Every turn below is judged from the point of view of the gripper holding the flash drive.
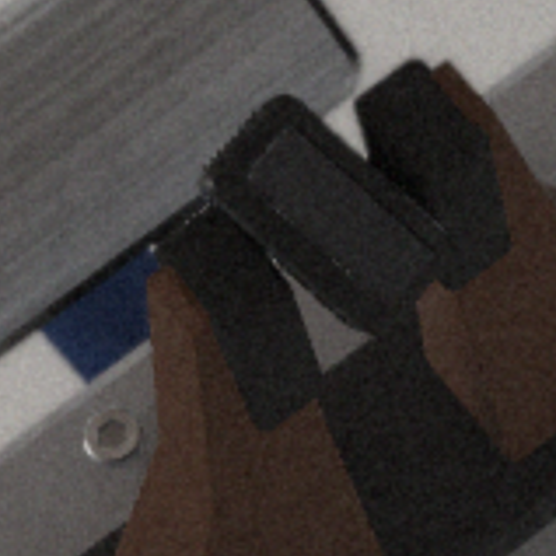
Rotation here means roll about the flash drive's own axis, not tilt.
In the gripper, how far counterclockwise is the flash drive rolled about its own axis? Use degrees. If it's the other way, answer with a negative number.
-12
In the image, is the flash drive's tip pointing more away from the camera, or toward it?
toward
